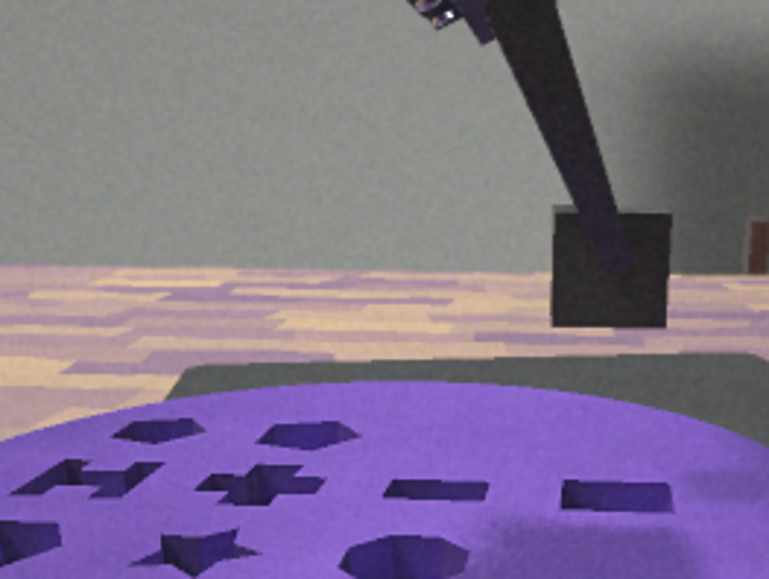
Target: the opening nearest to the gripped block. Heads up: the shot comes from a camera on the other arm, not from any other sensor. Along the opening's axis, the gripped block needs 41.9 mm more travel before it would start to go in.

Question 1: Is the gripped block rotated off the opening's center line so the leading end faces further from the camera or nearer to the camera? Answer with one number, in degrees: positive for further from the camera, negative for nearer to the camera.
0
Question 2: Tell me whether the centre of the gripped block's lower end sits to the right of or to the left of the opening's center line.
Left
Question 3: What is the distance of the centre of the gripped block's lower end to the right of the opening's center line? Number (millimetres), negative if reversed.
-4
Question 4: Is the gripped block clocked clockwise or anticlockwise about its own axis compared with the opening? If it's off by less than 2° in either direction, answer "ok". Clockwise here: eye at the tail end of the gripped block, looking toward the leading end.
Anticlockwise
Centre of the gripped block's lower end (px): (605, 320)
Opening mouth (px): (616, 496)
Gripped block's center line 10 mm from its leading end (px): (607, 275)
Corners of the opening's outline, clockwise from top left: (562, 479), (670, 483), (675, 513), (559, 509)
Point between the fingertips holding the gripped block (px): (615, 261)
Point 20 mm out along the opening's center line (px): (620, 415)
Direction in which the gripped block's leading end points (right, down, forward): [-0.01, 0.94, 0.35]
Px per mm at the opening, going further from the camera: 1.4
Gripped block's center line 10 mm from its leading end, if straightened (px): (607, 275)
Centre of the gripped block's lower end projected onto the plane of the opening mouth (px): (599, 495)
